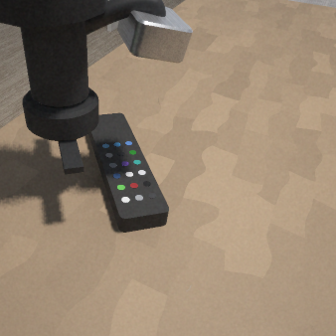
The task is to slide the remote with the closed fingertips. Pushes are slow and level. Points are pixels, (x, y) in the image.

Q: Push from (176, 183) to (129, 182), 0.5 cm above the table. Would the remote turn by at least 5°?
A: Yes.
